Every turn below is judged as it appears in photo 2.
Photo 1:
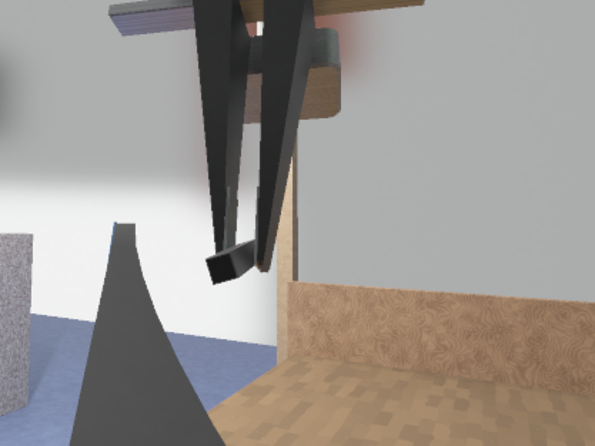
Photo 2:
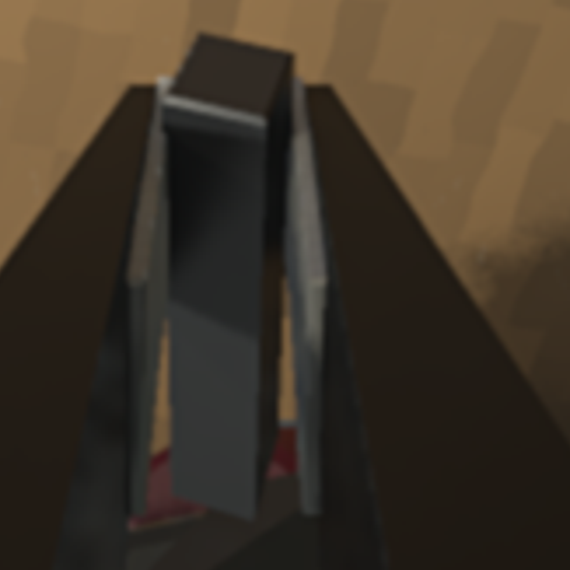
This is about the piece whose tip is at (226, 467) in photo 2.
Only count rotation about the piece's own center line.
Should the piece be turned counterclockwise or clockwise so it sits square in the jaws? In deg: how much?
Counterclockwise, 17.7 degrees

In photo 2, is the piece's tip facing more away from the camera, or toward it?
Away

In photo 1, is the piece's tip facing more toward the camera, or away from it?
Toward
